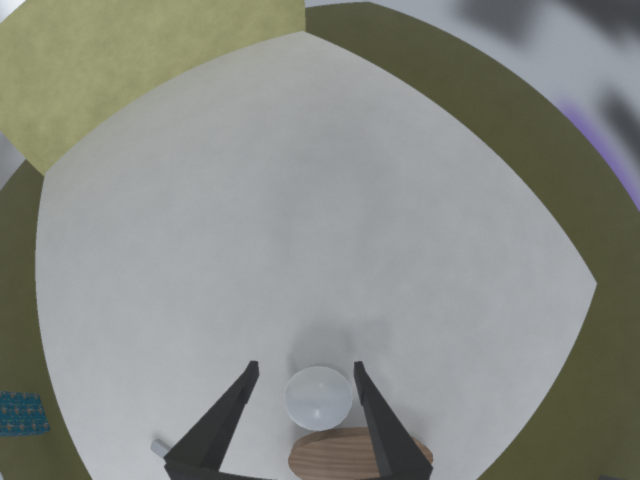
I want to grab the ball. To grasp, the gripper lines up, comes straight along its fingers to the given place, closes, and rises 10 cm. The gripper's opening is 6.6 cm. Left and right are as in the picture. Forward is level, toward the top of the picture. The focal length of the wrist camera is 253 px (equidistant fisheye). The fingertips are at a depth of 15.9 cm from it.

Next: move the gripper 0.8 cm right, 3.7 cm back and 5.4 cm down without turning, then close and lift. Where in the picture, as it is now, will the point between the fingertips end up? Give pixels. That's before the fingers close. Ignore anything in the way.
[317, 403]

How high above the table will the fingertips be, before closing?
3.9 cm

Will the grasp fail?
No
